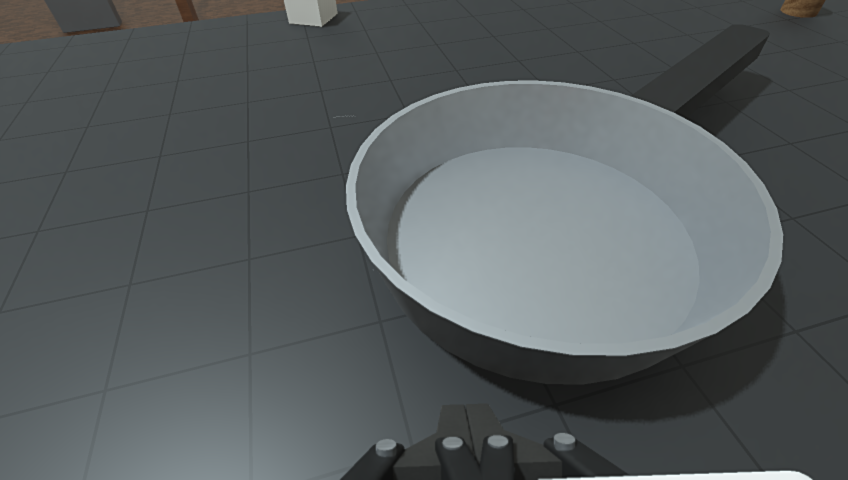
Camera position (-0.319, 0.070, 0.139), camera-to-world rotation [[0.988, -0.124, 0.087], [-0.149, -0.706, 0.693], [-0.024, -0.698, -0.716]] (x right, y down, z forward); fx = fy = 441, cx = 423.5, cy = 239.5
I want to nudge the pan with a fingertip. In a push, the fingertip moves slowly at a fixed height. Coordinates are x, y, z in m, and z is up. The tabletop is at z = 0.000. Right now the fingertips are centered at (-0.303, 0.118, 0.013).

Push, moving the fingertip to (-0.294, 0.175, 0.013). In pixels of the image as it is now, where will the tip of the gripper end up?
(456, 268)

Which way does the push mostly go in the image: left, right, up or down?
up

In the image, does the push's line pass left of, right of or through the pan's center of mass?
Left of it

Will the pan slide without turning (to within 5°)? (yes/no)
no

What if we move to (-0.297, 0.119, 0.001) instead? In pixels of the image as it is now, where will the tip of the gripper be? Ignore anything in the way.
(482, 432)
